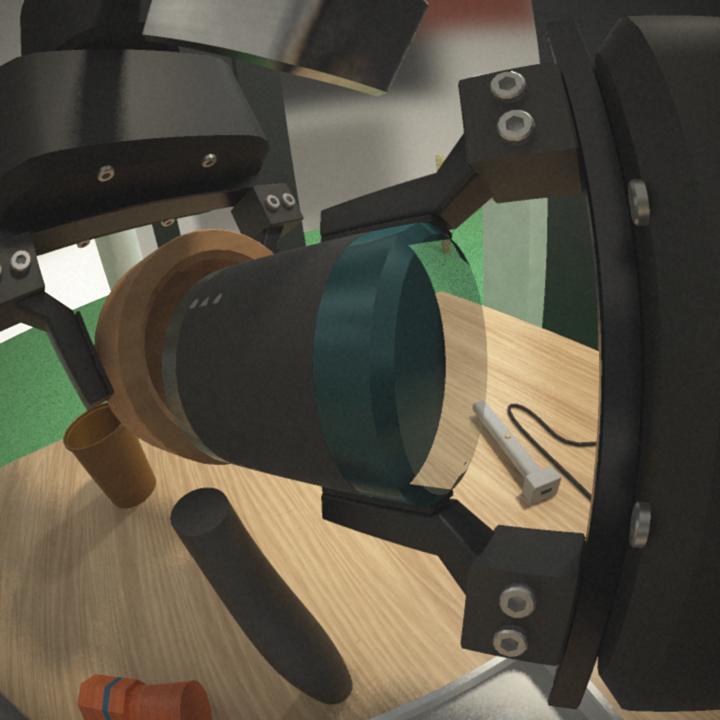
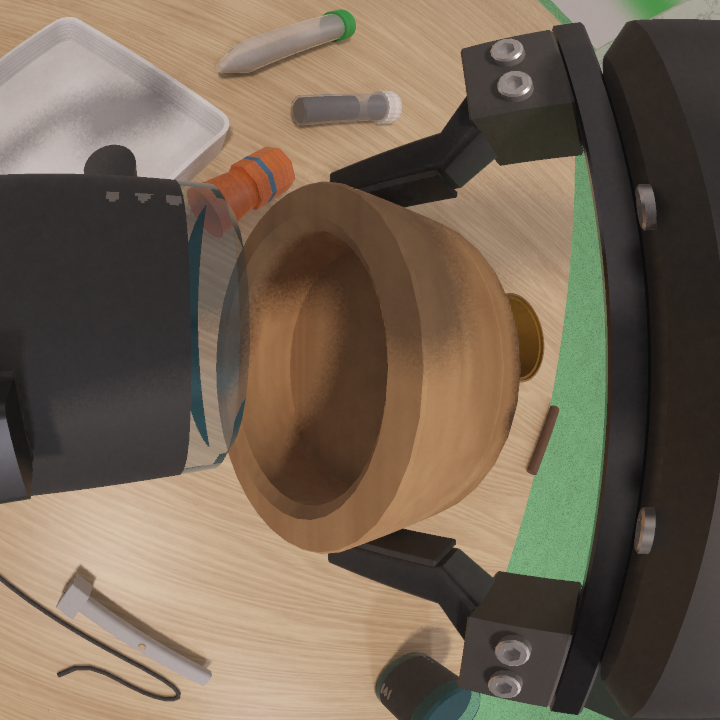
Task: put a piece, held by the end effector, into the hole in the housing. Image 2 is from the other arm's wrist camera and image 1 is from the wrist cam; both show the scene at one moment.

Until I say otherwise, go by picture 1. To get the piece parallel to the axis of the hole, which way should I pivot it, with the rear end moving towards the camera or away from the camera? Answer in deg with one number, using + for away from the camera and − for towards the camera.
-5
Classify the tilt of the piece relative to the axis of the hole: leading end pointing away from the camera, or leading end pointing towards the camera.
towards
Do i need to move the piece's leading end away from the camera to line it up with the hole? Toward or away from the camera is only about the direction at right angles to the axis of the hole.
yes
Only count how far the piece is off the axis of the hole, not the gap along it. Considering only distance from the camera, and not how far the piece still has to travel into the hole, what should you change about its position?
Move it farther from the camera
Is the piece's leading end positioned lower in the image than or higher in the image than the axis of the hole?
lower
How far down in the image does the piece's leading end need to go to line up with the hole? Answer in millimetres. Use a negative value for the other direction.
-5.2
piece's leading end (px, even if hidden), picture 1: [242, 365]
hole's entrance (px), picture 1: [230, 345]
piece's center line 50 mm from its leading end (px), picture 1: [453, 364]
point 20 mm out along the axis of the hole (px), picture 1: [278, 339]
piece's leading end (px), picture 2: [203, 326]
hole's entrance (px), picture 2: [279, 367]
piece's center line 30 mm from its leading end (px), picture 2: [20, 335]
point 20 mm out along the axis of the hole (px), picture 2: [163, 366]
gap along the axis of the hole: 12.6 mm
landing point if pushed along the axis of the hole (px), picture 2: [270, 330]
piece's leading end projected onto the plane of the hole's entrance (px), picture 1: [215, 366]
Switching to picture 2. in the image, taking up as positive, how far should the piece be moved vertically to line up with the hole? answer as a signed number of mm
-6.3 mm
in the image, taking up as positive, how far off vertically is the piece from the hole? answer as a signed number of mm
+6.3 mm
